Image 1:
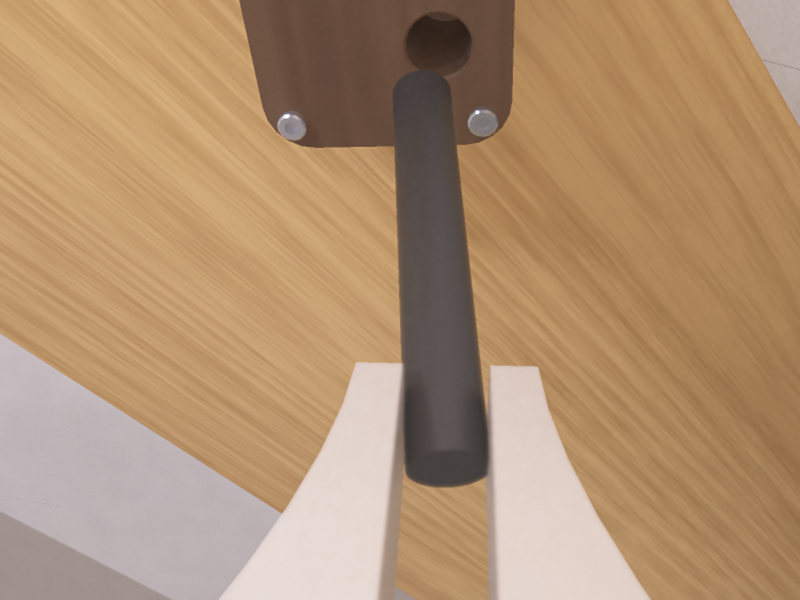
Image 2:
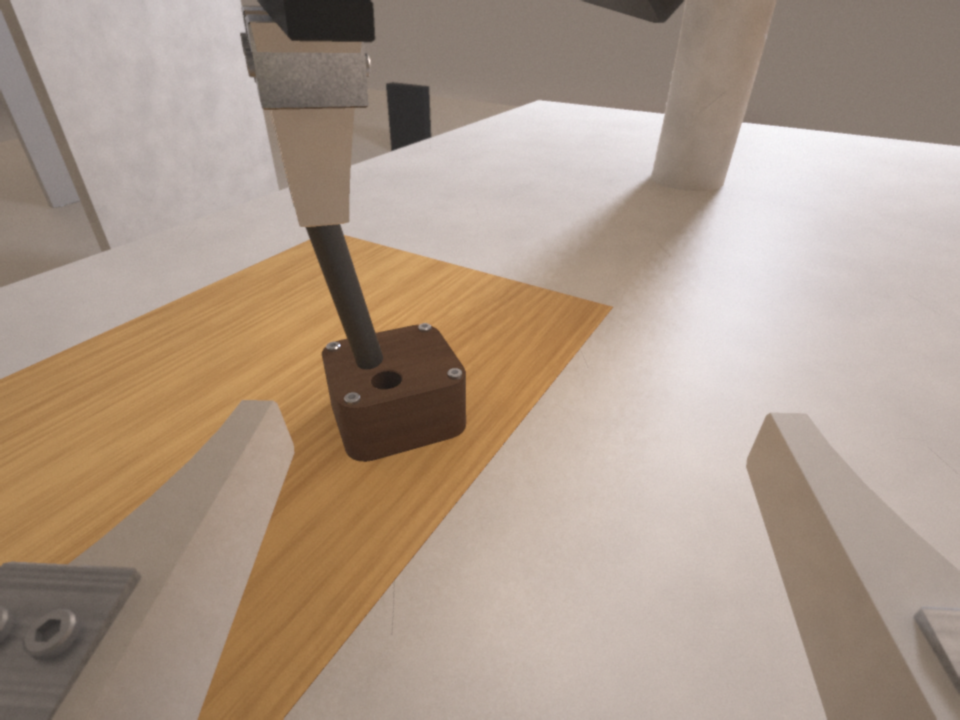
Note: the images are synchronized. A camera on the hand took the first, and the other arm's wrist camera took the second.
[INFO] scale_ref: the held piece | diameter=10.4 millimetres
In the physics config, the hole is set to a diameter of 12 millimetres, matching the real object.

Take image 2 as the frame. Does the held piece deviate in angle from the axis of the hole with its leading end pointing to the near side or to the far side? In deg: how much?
far side, 8°

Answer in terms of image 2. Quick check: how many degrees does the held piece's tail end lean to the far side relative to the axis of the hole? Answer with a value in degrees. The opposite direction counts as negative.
-8

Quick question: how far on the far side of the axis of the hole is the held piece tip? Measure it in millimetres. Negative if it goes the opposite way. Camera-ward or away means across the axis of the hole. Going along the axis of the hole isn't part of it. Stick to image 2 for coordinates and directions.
1.8

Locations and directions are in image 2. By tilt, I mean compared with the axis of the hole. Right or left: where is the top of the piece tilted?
left
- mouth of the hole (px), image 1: (438, 46)
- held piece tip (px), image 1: (421, 94)
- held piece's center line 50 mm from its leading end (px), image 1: (438, 322)
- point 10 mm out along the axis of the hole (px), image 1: (435, 72)
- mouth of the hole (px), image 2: (386, 379)
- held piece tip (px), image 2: (369, 360)
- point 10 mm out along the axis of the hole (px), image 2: (383, 358)
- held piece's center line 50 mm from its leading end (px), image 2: (330, 247)
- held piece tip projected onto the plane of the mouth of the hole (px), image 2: (372, 378)
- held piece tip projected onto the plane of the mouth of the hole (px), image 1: (424, 72)

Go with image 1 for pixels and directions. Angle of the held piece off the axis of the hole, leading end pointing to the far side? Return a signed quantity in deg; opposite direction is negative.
-9
